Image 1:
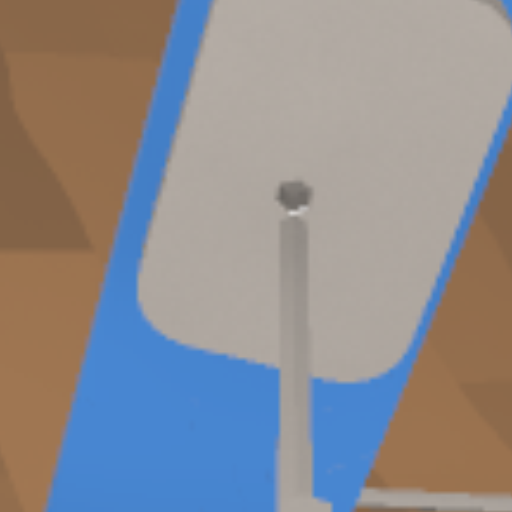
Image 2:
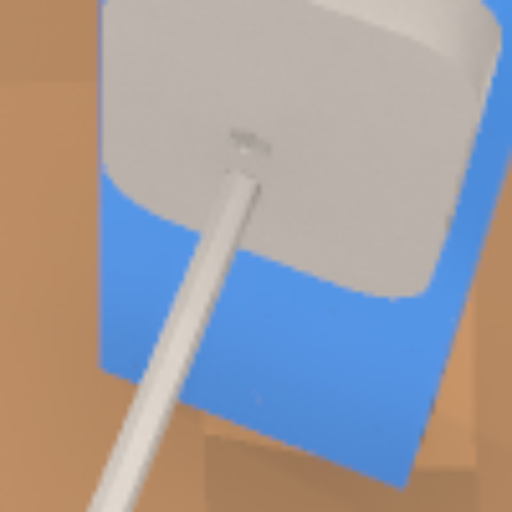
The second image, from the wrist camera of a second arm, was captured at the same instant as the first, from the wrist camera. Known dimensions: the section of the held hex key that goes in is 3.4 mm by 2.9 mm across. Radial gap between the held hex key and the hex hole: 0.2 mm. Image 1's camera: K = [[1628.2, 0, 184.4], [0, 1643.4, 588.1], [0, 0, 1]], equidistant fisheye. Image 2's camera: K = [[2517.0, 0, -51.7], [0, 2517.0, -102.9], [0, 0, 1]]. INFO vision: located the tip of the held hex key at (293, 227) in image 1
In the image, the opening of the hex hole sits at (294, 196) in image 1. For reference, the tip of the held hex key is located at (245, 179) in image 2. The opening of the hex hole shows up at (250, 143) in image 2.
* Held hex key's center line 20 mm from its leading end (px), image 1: (294, 330)
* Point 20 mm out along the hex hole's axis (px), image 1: (293, 296)
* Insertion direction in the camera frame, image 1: [0.06, -0.68, 0.74]
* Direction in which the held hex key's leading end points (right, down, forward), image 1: [0.05, -0.68, 0.73]
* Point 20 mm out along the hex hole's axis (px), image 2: (166, 340)
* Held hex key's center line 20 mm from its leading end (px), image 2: (164, 378)
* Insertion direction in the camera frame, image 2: [0.41, -0.78, 0.47]
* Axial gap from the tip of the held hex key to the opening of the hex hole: 2.3 mm
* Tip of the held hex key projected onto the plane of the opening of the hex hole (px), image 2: (254, 157)
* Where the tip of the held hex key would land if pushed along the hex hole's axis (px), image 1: (293, 216)
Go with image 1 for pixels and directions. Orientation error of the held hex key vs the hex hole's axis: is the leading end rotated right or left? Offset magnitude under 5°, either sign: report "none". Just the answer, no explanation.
none
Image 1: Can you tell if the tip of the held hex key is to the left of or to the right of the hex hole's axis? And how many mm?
0.1 mm left
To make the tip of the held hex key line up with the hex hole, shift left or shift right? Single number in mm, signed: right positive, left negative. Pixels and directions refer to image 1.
0.1
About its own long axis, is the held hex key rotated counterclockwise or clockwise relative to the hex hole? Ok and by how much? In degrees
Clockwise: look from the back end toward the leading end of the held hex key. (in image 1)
Can't tell exactly from this view: somewhere between 20.0° clockwise and 21.0° counterclockwise. I'd look again from closer, or from another side.
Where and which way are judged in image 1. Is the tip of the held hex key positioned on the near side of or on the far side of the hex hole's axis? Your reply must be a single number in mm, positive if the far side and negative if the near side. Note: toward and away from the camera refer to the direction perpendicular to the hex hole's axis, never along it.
2.4
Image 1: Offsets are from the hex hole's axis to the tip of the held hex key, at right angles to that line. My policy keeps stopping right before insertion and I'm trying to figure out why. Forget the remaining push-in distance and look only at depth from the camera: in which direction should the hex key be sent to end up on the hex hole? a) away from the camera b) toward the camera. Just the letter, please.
b
